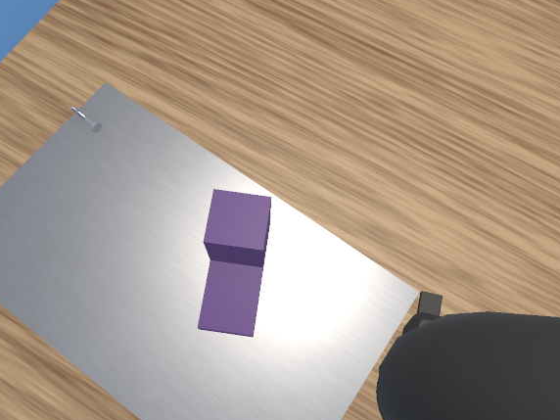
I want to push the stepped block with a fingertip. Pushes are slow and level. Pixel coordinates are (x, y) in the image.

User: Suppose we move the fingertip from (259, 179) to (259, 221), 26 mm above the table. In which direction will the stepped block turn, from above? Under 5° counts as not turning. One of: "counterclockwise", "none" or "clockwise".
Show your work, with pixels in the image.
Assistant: In the image, it goes mostly down.
The center of mass is at (238, 244).
The push's line passes right of the center of mass.
Pushing down, right of the center of mass, turns it clockwise.
Answer: clockwise
